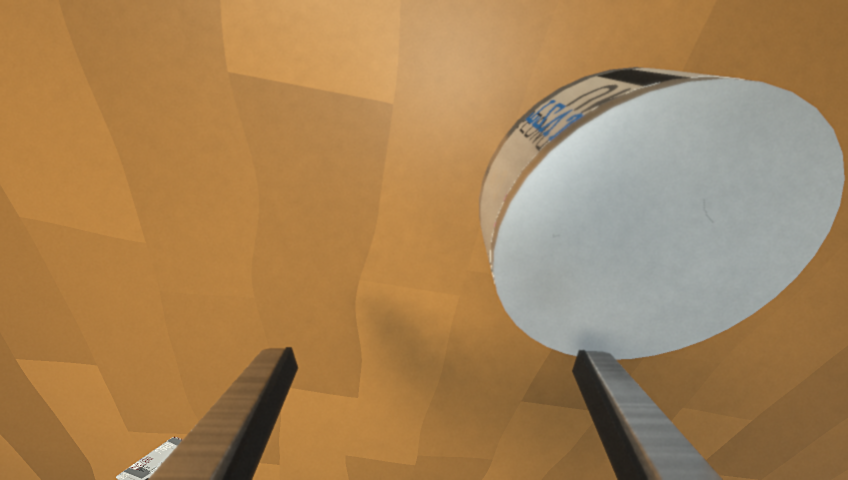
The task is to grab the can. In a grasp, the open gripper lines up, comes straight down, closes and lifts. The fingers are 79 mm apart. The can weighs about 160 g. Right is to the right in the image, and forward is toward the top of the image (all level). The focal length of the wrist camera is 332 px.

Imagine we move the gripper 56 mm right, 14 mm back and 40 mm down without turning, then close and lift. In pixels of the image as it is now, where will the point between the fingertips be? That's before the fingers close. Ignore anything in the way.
[571, 303]

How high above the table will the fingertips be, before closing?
7 mm

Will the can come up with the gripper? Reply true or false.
false
